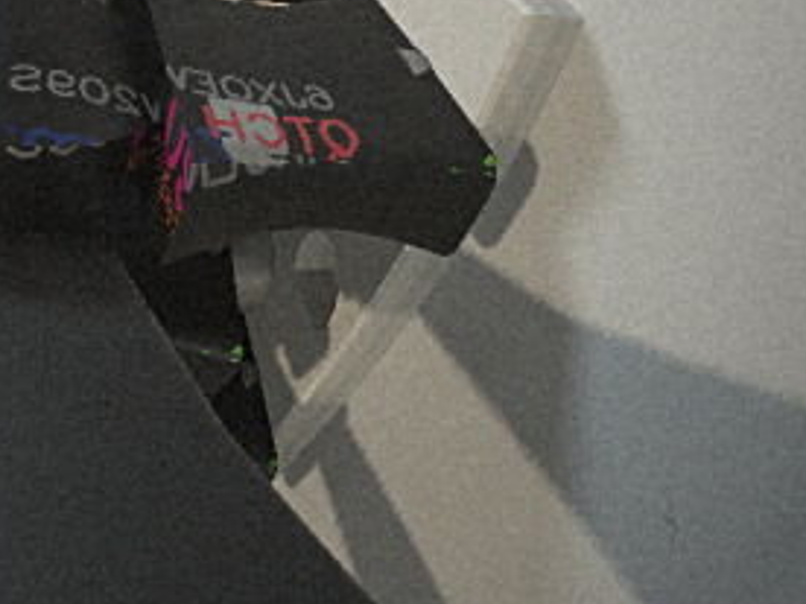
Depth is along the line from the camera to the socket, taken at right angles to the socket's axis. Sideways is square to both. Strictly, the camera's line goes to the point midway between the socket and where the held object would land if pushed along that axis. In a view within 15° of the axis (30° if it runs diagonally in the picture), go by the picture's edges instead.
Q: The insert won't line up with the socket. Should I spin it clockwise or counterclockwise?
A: Spin it 9° counterclockwise.
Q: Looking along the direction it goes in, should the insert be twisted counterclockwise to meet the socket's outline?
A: Yes.
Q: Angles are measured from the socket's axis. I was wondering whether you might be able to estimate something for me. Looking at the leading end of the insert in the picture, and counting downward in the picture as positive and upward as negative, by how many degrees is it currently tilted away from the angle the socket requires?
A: +2°
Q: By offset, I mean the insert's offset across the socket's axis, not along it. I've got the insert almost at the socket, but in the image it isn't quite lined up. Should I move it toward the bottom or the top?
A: bottom
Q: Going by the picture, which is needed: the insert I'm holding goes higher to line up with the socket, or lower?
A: lower
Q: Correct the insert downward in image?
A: Yes
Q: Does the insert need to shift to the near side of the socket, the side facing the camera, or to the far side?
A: near
